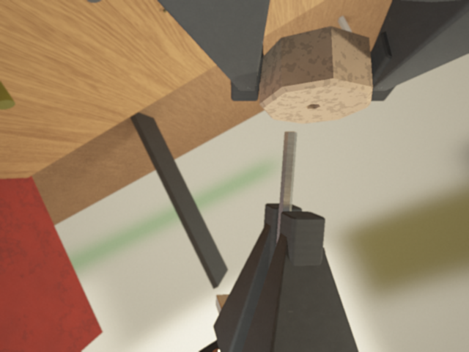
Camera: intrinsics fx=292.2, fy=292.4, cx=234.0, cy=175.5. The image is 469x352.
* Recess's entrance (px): (312, 106)
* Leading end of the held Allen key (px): (290, 131)
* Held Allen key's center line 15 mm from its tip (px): (287, 180)
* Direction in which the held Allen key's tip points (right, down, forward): [0.06, -1.00, -0.07]
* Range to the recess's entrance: 9.8 cm
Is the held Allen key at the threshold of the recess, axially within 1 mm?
No
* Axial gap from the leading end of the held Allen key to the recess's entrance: 8.6 mm
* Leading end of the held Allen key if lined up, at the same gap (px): (313, 133)
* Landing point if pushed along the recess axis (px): (290, 104)
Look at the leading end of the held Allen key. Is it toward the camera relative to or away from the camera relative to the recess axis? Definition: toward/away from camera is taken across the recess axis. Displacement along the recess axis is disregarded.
Toward
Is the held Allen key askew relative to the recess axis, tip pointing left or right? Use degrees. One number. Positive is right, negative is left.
6
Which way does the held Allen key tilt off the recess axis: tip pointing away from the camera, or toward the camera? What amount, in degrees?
Toward, 10°
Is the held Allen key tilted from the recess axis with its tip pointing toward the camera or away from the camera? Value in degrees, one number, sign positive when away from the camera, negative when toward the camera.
-10
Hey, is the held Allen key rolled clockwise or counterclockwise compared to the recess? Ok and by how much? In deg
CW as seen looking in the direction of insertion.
Unclear from this view: somewhere between 18° clockwise and 18° counterclockwise. I'd look again from closer, or from another side.
